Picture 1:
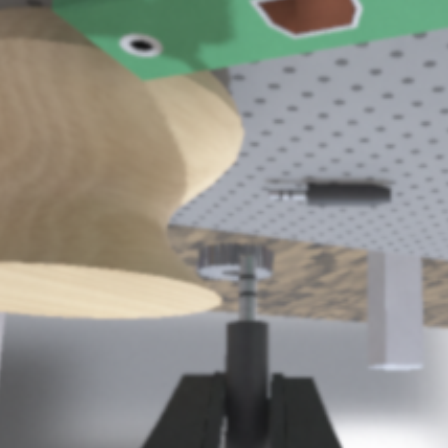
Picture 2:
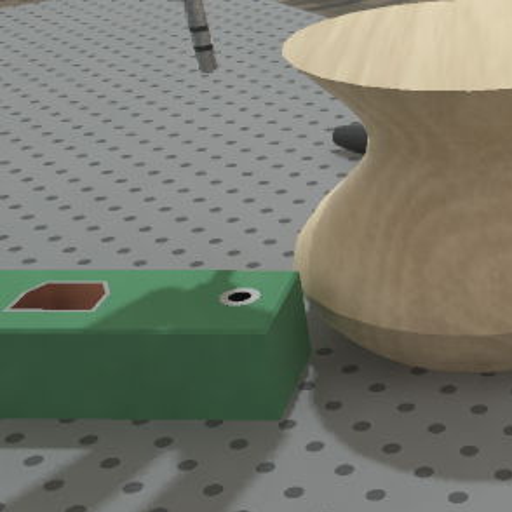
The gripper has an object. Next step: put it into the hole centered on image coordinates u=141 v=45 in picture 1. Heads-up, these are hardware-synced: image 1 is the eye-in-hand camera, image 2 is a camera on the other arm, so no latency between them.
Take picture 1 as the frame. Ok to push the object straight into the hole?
Not yet. Tilt the object's back end 3° away from the camera, pivoting on its tip. Shift the object 22.0 mm left and 20.1 mm towards the camera. Then guide it straight in.
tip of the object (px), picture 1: [247, 256]
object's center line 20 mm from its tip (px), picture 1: [247, 354]
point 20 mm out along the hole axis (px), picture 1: [133, 149]
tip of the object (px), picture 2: [209, 71]
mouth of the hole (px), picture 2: [239, 296]
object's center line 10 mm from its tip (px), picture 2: [196, 17]
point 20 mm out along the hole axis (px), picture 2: [220, 193]
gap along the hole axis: 33.4 mm
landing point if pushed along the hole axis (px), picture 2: [238, 235]
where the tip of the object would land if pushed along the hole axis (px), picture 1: [252, 106]
